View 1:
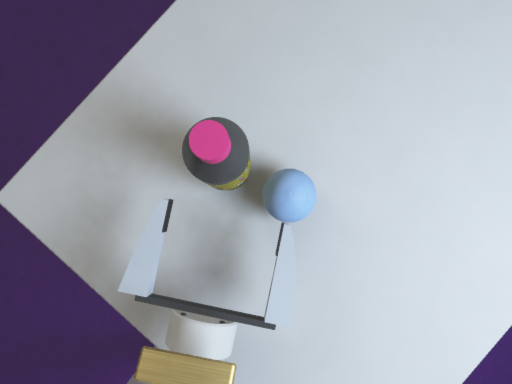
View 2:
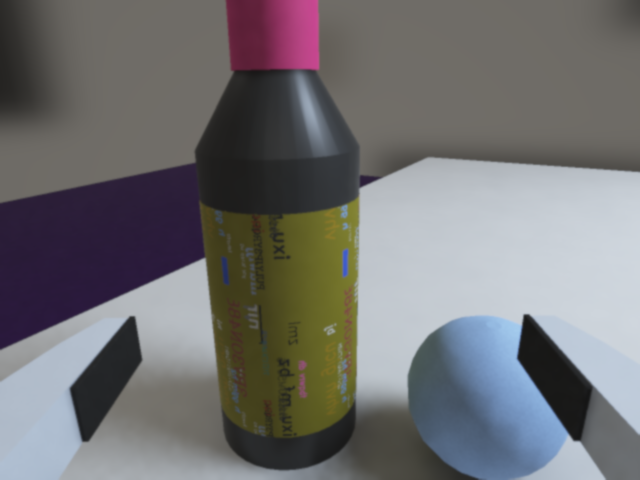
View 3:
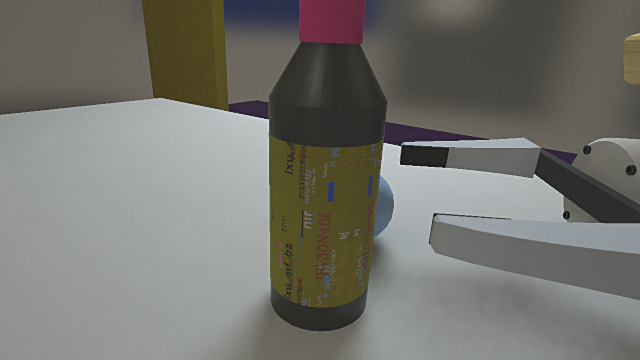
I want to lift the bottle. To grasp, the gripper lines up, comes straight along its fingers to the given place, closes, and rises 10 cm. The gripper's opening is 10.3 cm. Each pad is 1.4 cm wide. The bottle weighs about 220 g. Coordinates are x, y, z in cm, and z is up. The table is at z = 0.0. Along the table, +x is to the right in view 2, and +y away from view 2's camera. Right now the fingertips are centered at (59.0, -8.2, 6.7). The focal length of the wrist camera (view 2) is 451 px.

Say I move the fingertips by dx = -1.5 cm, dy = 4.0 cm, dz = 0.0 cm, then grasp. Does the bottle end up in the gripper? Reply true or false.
true

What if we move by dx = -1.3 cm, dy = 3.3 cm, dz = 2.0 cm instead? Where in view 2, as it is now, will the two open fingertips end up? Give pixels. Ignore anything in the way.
(128, 230) and (443, 227)

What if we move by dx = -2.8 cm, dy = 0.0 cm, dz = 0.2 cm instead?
(34, 334) and (414, 332)
